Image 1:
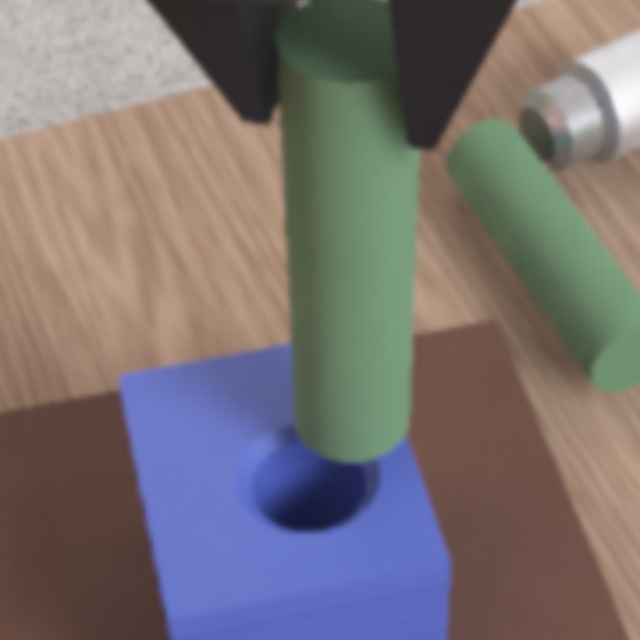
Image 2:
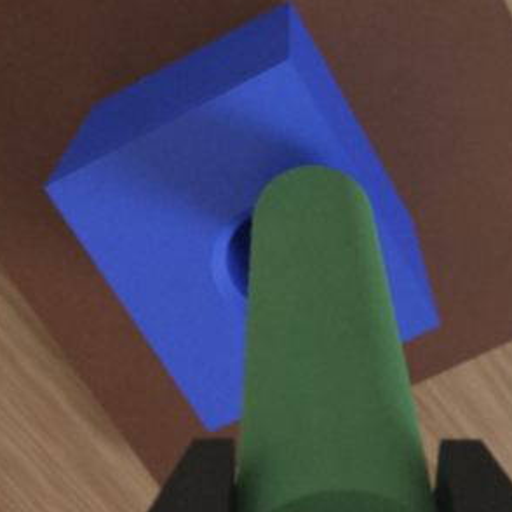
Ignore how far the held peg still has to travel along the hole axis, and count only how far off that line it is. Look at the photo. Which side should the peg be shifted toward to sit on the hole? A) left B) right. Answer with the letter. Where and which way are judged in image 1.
A
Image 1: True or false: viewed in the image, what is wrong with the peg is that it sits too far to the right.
True
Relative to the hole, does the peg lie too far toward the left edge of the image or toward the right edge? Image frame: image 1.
It lies too far toward the right edge.
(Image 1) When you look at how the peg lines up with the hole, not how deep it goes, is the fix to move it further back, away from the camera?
No
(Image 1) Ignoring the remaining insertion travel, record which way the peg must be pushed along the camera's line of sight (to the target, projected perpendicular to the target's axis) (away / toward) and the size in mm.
Toward, 7.7 mm
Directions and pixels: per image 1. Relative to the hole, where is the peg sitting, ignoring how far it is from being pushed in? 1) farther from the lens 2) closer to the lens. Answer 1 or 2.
1
